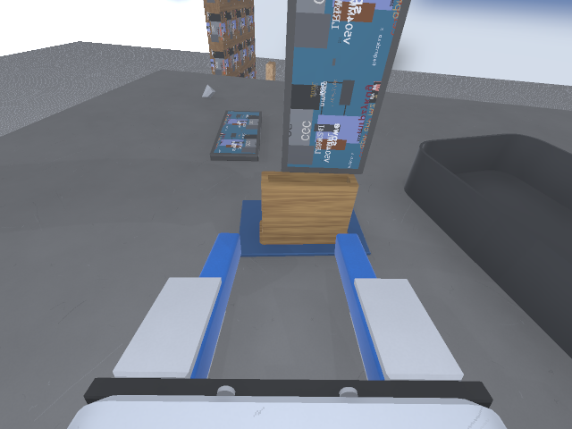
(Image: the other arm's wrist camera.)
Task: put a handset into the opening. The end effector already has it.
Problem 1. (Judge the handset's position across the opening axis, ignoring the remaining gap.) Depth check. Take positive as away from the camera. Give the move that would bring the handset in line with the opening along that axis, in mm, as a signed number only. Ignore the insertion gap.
-3.6
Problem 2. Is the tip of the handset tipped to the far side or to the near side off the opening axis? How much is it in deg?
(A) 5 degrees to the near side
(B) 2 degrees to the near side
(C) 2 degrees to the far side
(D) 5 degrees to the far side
C
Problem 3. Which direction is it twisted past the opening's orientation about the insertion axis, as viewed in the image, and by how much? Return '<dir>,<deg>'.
clockwise,2
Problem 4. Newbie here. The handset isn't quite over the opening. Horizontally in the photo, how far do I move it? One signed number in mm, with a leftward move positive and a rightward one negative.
+7.1 mm
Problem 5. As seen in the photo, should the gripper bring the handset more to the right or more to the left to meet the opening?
It should bring it more to the left.
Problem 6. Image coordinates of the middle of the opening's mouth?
(309, 178)
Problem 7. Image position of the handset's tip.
(321, 171)
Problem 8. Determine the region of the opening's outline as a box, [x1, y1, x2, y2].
[268, 174, 350, 182]
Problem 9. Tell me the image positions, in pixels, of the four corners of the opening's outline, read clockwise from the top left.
(268, 174), (347, 175), (350, 182), (268, 182)
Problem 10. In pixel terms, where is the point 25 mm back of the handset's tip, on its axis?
(326, 135)
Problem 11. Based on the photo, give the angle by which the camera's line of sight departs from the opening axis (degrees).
57 degrees
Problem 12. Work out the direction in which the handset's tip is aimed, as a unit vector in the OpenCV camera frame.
[-0.05, 0.74, 0.67]
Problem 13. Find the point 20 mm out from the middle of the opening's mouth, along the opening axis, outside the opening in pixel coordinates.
(312, 151)
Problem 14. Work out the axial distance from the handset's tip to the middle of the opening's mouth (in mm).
4.6 mm
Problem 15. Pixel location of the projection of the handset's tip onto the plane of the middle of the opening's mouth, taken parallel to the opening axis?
(320, 177)
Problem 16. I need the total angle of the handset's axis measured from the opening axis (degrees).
2 degrees
